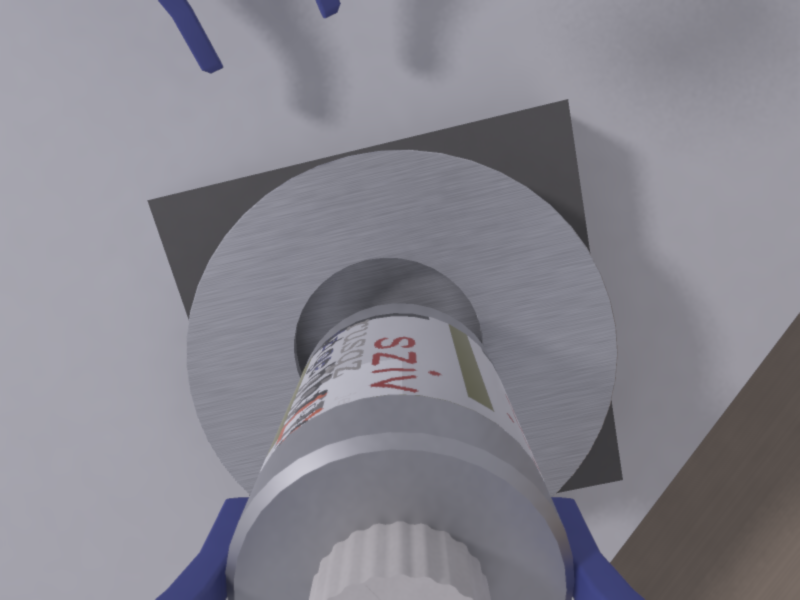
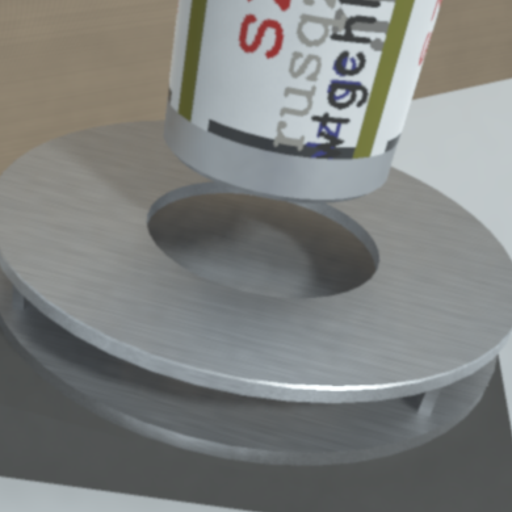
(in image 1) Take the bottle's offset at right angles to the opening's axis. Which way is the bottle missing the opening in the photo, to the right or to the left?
It's missing it to the right.
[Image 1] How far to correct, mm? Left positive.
4.1 mm
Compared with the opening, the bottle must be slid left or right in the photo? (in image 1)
Left
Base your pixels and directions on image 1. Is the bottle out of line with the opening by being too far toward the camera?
No
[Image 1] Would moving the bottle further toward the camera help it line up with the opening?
Yes
